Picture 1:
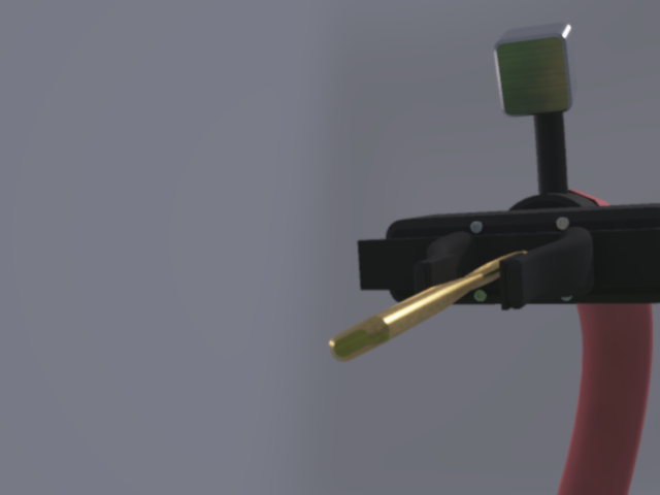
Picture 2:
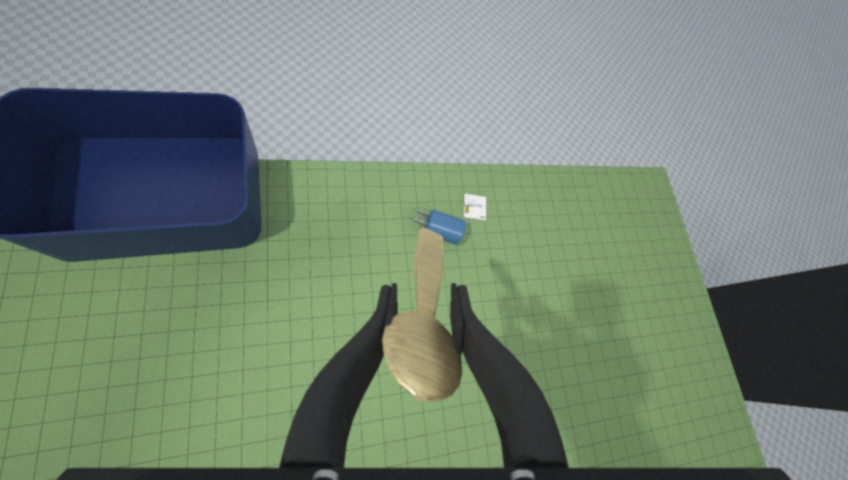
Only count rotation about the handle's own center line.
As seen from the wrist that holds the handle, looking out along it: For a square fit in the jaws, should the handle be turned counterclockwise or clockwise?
Counterclockwise
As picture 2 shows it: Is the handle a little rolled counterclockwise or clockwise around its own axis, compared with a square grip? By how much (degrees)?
Clockwise, 25°
